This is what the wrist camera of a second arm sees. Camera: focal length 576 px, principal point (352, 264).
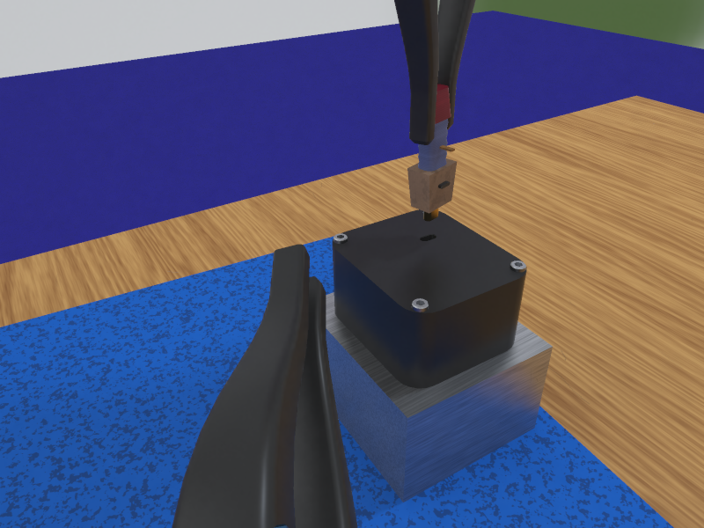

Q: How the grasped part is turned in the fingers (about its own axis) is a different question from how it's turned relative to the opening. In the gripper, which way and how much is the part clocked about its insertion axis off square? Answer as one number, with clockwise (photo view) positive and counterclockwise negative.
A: 15.1°

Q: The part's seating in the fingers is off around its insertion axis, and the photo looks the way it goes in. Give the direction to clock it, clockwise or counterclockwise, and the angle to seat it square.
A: counterclockwise, 15.1°

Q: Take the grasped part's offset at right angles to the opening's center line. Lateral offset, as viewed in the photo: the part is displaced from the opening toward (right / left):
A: Right

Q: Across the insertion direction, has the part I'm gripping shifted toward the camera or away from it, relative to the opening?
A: It has shifted toward the camera.

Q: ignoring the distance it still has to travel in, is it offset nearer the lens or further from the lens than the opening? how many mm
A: nearer the lens, 3.4 mm

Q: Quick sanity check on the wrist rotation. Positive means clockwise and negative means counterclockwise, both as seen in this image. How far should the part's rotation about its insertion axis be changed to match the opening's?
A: 13.4°

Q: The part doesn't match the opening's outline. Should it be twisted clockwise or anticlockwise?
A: clockwise

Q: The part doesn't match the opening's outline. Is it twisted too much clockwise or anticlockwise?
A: anticlockwise

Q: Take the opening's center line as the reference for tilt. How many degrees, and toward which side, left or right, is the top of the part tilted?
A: 2.1 degrees, left
